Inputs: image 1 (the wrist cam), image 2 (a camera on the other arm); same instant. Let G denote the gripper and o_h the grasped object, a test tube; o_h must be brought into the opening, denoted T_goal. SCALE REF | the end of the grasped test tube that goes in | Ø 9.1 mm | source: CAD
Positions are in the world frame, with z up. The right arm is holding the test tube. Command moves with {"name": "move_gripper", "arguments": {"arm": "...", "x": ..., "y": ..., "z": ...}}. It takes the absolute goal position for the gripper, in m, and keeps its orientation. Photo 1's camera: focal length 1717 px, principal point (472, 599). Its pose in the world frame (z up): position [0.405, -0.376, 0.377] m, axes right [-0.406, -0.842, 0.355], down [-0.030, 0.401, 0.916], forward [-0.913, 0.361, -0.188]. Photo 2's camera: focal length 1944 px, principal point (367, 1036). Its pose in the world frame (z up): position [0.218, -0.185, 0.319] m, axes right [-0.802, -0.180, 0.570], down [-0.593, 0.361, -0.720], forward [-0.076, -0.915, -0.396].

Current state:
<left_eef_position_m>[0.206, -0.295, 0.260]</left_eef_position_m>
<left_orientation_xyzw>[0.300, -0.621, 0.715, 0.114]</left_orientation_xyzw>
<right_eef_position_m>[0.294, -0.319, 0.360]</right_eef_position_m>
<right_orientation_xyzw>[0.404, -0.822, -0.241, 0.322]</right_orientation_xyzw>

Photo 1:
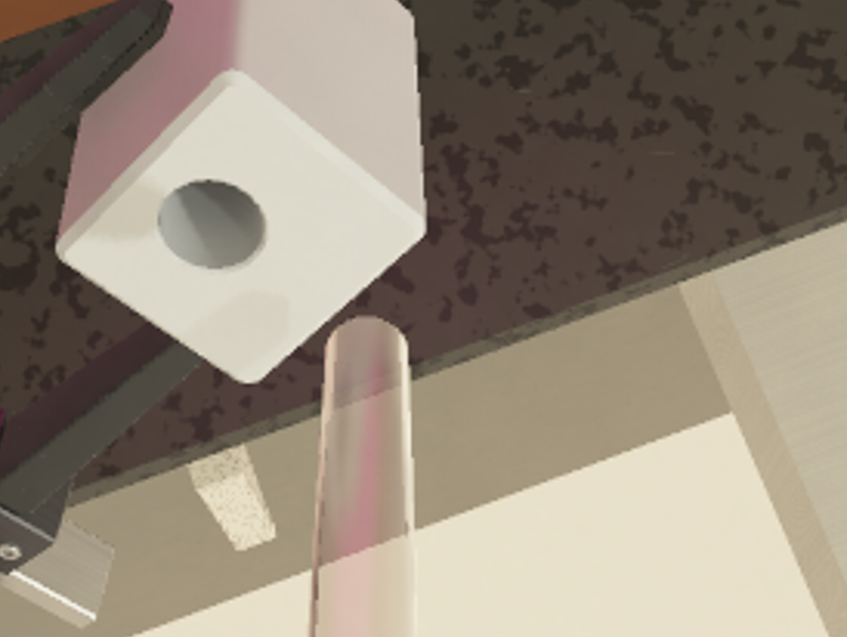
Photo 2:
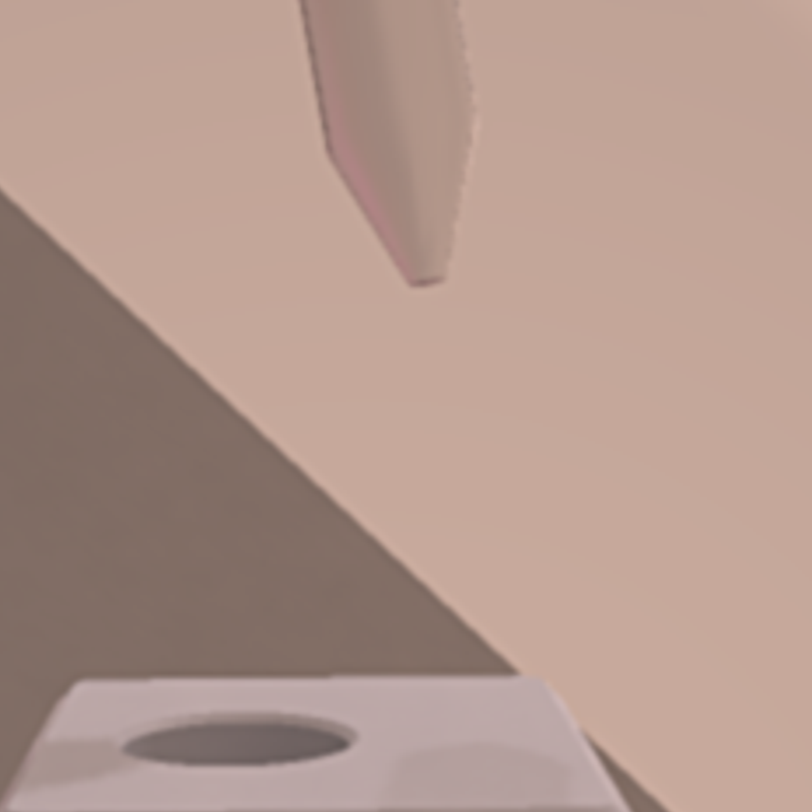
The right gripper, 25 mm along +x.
{"name": "move_gripper", "arguments": {"arm": "right", "x": 0.319, "y": -0.319, "z": 0.360}}
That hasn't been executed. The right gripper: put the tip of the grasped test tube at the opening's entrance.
{"name": "move_gripper", "arguments": {"arm": "right", "x": 0.287, "y": -0.301, "z": 0.336}}
